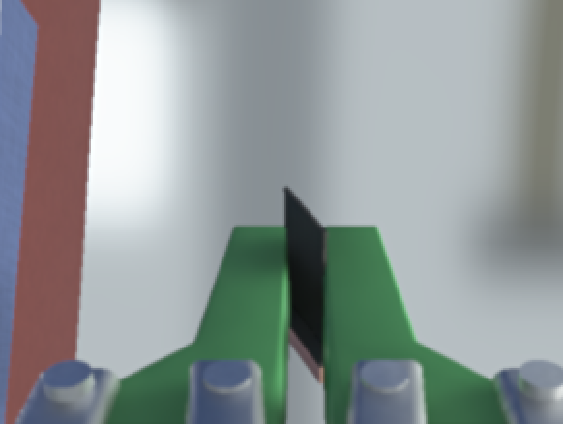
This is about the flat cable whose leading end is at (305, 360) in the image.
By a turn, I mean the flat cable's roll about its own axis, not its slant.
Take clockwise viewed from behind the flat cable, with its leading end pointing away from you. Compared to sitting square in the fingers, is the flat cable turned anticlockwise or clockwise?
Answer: anticlockwise
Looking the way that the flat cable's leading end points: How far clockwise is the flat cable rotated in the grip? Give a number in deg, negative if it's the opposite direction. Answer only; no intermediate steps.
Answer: -31.2
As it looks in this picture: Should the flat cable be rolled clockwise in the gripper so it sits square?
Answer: yes
